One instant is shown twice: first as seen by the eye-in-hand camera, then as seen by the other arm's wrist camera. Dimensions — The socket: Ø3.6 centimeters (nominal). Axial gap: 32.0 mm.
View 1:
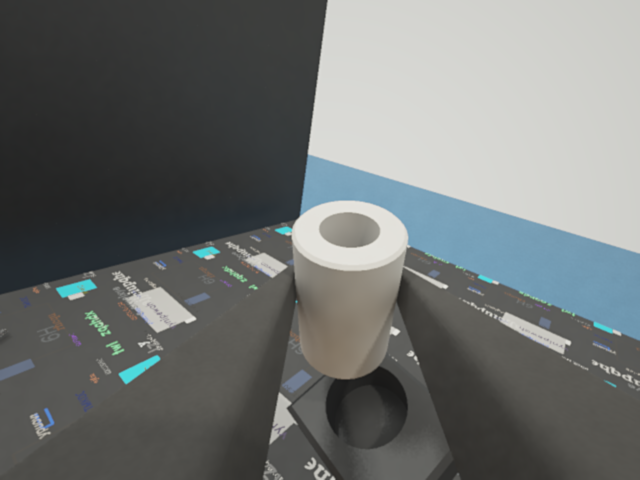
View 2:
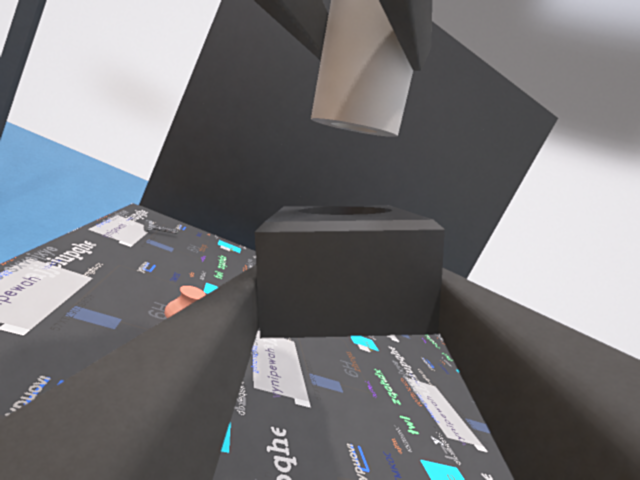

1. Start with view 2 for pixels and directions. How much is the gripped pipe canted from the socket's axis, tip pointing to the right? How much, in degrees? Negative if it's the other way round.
-12
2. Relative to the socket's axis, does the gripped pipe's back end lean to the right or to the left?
right
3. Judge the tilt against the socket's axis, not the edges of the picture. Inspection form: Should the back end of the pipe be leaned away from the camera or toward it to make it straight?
The back end should be leaned 4° away from the camera.
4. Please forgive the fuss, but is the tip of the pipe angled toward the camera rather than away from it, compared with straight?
No
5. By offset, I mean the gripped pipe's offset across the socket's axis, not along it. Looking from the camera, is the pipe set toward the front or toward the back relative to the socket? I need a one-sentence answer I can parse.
It is set toward the back.
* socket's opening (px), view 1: (365, 402)
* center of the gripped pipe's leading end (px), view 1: (343, 337)
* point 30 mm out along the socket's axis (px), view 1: (355, 368)
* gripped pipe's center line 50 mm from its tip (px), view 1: (348, 239)
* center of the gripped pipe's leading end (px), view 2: (354, 127)
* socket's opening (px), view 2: (344, 210)
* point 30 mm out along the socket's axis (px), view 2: (344, 128)
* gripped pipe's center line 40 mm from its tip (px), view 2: (376, 16)
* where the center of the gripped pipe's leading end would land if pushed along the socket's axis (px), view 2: (353, 207)
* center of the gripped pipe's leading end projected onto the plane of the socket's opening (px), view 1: (355, 375)
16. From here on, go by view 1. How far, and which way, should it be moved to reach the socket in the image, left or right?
0.9 mm right
